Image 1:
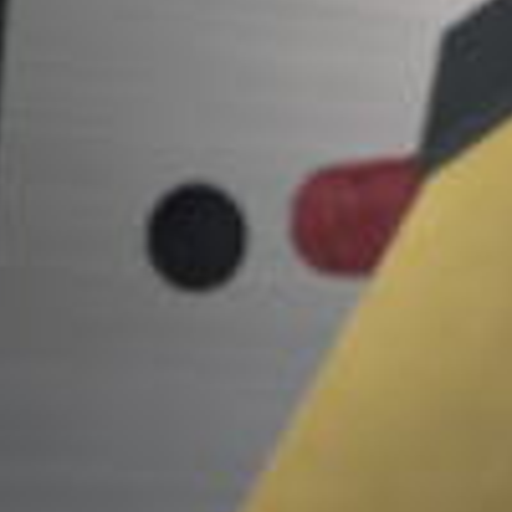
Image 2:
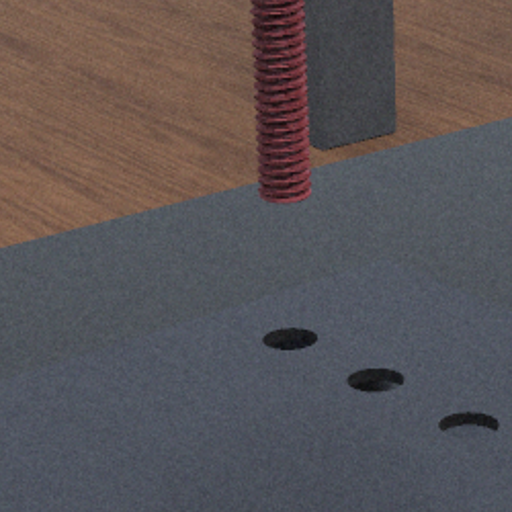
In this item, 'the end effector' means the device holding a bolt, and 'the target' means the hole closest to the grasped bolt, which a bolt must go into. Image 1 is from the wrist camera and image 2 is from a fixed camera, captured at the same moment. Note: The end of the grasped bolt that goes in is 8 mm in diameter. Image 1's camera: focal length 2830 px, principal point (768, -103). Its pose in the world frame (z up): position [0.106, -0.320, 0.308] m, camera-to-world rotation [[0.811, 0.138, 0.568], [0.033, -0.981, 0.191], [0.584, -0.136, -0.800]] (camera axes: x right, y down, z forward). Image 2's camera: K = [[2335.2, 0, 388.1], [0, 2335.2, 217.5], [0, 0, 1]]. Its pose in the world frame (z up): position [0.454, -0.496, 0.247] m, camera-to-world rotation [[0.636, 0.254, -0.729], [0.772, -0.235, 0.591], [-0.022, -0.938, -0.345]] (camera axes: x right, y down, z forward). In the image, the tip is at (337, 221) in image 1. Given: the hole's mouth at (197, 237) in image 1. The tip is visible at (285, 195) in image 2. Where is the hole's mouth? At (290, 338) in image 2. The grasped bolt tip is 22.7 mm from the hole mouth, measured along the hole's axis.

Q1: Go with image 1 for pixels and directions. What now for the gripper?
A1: It's lined up and straight, so slide it straight in.

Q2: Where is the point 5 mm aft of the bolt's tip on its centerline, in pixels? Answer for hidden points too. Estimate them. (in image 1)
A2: (372, 218)

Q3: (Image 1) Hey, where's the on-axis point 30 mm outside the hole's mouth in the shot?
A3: (389, 219)

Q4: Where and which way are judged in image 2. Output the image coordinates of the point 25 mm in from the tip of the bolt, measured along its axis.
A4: (278, 29)

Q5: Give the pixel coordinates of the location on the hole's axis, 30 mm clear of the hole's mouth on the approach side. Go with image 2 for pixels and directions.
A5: (282, 148)

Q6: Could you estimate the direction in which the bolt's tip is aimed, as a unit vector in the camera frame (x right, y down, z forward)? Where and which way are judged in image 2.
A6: [0.02, 0.94, 0.35]

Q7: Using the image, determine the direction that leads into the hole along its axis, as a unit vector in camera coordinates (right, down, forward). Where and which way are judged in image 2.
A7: [0.02, 0.94, 0.35]

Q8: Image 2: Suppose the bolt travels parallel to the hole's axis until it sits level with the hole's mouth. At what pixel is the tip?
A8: (290, 338)

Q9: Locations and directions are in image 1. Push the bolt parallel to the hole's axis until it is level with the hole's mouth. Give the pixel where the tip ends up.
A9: (196, 235)
